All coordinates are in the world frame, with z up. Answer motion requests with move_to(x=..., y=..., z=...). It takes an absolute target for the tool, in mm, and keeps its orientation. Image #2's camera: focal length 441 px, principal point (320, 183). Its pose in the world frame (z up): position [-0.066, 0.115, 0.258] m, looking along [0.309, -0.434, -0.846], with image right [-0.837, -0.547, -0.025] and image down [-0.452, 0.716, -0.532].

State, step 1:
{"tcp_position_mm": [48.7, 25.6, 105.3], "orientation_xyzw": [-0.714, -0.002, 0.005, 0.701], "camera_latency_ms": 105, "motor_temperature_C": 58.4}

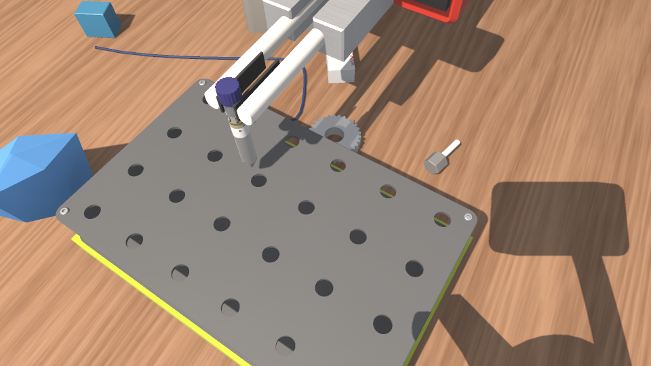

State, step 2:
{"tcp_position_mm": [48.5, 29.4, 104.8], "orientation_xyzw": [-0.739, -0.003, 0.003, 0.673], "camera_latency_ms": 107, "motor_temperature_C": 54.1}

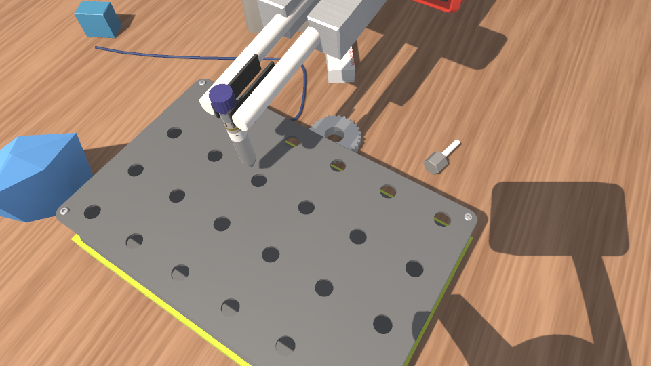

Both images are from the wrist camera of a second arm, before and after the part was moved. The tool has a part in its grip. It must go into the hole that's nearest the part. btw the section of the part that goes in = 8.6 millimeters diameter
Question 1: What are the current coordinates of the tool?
[48.5, 29.4, 104.8]

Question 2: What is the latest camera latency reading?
107 ms

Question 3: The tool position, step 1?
[48.7, 25.6, 105.3]

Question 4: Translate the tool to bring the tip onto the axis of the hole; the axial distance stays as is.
move_to(x=43.2, y=31.5, z=104.8)
